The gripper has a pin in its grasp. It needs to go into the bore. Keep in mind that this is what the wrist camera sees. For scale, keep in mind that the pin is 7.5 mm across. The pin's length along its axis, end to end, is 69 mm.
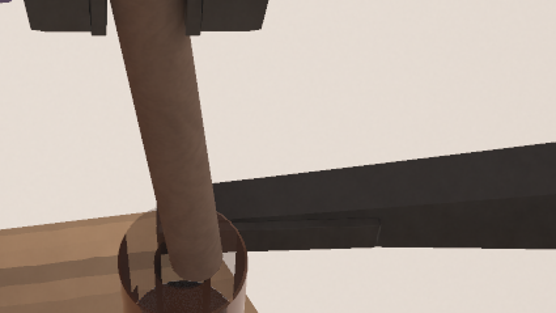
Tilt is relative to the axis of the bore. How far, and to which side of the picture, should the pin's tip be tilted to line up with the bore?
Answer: 5° to the left
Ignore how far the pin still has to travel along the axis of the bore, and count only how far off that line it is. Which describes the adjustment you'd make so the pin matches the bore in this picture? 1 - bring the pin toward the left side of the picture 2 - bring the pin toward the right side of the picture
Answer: 1
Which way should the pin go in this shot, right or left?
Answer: It should go left.
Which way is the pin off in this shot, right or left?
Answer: It's off to the right.
